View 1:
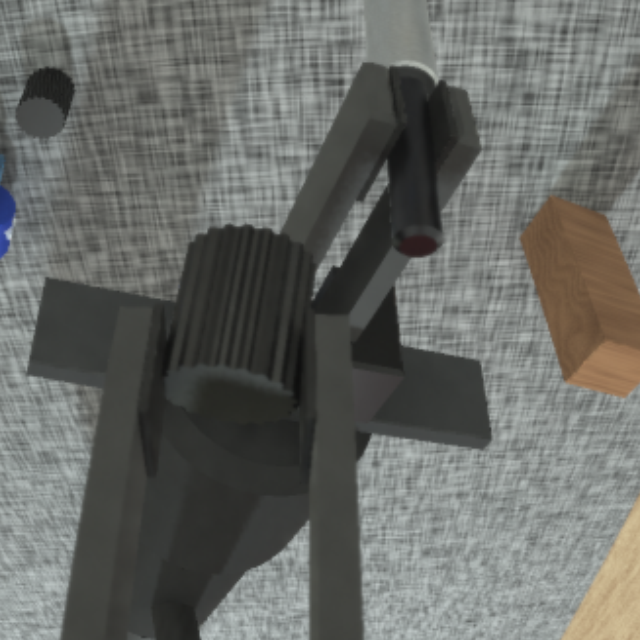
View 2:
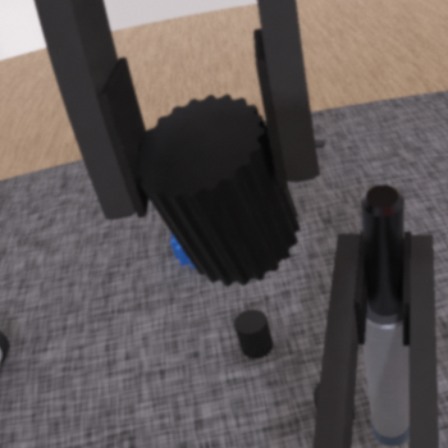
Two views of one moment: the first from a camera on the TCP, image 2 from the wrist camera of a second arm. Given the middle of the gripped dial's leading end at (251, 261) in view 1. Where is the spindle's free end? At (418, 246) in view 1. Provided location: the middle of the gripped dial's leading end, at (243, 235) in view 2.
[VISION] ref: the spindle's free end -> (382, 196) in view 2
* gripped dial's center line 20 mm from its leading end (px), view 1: (230, 380)
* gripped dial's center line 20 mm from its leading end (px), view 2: (202, 154)

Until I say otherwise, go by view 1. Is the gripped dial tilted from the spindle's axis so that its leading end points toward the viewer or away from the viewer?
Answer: toward

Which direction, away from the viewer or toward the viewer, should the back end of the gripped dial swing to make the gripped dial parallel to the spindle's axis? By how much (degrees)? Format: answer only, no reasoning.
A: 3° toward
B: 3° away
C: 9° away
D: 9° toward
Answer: A
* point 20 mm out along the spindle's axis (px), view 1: (427, 362)
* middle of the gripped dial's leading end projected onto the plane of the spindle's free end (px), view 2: (244, 240)

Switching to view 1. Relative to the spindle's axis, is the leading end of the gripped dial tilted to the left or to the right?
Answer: right
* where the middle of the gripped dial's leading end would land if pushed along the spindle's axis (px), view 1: (251, 254)
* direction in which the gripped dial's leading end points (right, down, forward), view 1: [0.12, -0.87, 0.48]

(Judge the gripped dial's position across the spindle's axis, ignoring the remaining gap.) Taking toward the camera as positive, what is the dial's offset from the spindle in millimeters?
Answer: -1.5 mm

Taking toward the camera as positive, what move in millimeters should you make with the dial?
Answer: 1.5 mm
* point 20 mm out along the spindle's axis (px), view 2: (379, 105)

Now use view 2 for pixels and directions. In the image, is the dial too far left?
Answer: Yes

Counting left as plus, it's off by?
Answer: 24.7 mm
